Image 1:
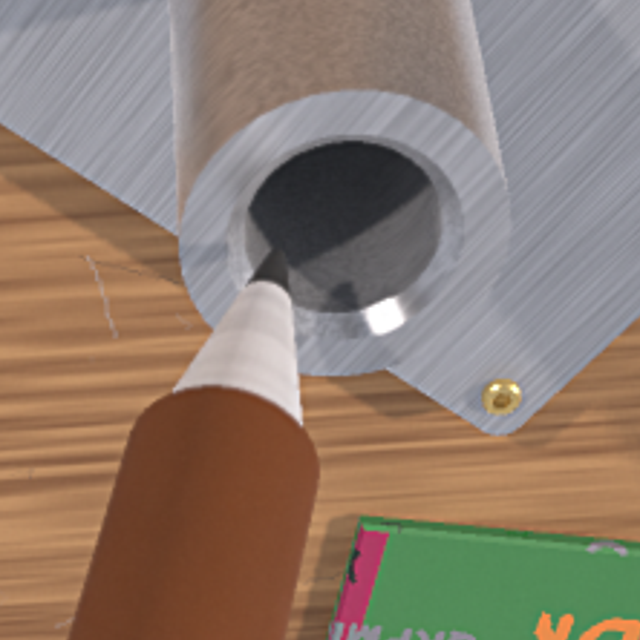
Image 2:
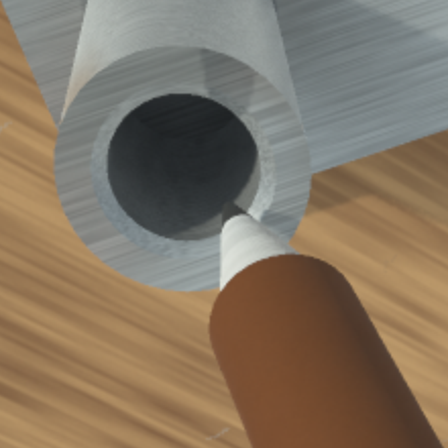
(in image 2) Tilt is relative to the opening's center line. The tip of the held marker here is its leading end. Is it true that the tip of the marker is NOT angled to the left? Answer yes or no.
no
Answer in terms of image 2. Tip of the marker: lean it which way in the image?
Right
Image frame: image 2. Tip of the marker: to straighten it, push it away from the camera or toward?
Away
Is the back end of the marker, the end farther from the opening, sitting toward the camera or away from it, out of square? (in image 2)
Away from it
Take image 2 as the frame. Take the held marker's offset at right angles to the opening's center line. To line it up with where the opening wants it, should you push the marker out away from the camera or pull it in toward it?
Pull in
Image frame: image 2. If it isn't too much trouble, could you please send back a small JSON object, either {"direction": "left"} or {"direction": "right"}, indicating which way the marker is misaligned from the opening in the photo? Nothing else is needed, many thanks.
{"direction": "right"}
